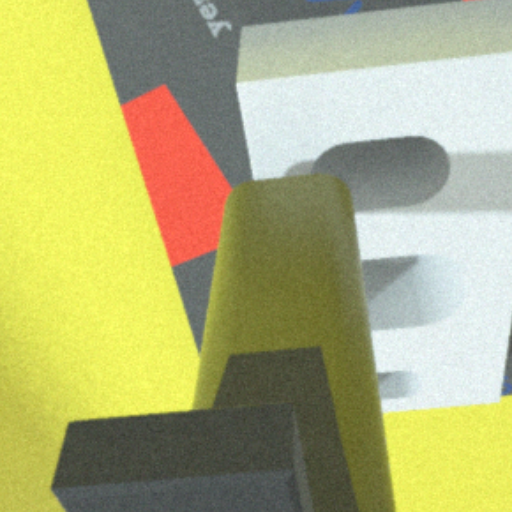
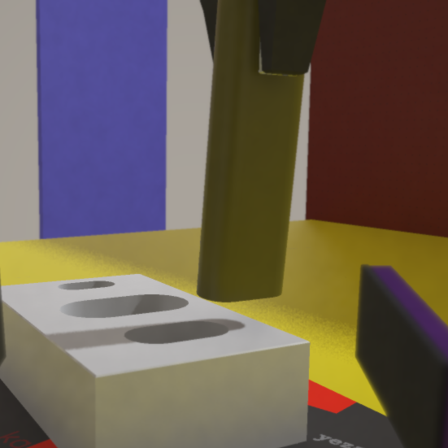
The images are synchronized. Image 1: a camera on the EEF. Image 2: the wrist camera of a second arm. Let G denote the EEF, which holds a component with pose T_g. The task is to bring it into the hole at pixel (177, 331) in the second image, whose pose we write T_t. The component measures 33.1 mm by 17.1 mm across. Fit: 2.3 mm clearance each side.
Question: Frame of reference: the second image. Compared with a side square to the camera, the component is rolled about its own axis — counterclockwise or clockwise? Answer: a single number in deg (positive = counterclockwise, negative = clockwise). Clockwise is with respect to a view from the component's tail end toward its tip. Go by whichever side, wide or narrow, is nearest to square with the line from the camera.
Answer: +34
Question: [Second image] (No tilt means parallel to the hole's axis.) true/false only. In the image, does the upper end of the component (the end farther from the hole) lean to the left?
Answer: false
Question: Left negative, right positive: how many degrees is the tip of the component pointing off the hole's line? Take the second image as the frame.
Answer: -3°
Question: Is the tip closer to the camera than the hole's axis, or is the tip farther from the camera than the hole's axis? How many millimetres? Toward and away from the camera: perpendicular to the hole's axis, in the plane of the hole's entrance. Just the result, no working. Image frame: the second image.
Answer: farther, 11.8 mm
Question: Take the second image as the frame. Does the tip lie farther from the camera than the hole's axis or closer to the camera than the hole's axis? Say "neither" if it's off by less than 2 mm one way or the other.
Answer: farther
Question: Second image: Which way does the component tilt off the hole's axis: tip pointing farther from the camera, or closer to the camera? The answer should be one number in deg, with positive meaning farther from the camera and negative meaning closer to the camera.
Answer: +6
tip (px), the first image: [288, 207]
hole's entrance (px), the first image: [379, 175]
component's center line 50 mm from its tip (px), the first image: [287, 327]
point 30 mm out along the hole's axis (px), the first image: [392, 244]
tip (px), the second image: [239, 292]
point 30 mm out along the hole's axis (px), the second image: [178, 245]
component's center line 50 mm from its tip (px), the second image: [252, 152]
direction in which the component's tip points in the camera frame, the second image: [-0.07, 0.97, 0.23]
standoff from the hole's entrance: 11.6 mm
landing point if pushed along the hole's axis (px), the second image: [239, 324]
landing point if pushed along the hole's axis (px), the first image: [288, 182]
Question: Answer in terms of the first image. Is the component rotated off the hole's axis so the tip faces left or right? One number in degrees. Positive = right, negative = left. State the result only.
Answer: 0
